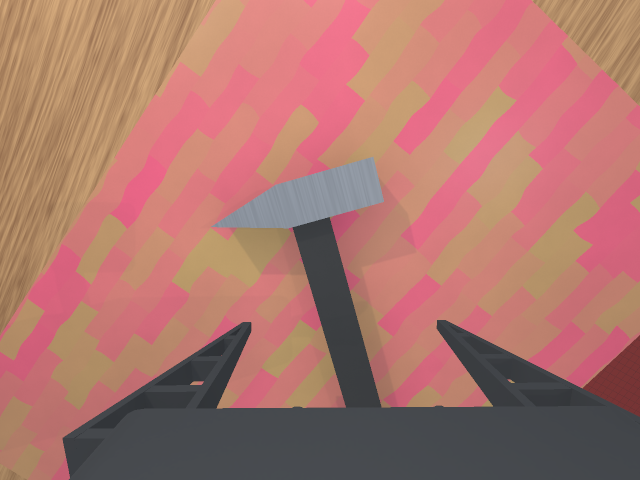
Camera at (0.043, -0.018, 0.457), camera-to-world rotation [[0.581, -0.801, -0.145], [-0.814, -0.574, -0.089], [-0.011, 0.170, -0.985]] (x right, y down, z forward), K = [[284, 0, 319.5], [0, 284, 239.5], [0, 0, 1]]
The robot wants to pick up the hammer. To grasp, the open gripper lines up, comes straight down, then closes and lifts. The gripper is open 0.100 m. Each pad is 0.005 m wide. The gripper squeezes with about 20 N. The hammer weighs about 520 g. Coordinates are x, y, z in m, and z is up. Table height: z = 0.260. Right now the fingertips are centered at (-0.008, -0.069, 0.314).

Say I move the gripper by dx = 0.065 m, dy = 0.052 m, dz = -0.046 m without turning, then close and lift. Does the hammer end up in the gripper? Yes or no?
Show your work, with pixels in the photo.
Open fingertips: (257, 174) and (411, 172)
Their height above the table: 0.008 m
Way in: clear.
The fingers overlap it by 0.019 m from their tips.
They meet a corner or a slope.
That's too steep for friction to hold.
Answer: No

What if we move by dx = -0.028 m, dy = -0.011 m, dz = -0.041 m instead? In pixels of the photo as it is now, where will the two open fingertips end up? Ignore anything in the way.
(257, 337) and (400, 335)

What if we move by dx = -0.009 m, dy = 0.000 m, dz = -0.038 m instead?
(258, 310) and (405, 308)

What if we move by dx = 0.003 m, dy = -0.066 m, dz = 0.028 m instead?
(359, 427) and (576, 426)

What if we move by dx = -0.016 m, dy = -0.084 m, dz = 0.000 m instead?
(358, 427) and (533, 426)

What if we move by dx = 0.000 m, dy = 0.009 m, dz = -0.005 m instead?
(240, 313) and (420, 311)

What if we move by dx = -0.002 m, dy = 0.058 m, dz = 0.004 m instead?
(152, 270) and (348, 268)

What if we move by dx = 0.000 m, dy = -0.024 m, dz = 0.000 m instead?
(288, 350) and (471, 348)
